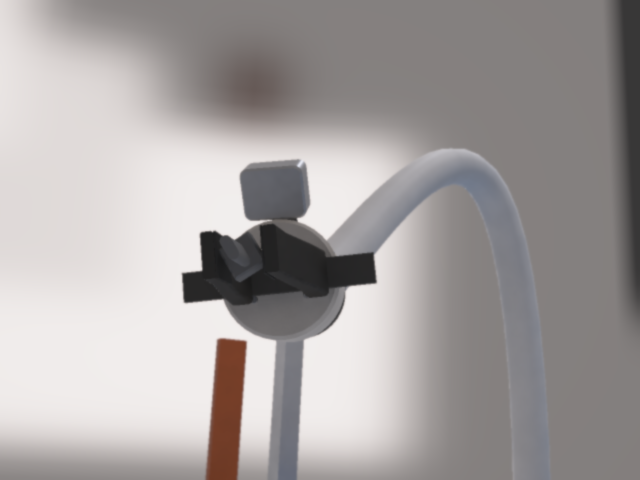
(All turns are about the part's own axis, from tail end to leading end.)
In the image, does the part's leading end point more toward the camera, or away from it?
toward
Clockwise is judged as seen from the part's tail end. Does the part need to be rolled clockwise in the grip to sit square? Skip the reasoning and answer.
no
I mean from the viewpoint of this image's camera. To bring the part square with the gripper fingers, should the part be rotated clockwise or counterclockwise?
clockwise
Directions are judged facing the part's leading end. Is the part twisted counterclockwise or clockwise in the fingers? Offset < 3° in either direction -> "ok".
counterclockwise
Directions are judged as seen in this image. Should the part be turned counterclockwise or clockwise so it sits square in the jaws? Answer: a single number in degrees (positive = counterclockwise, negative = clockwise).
-26
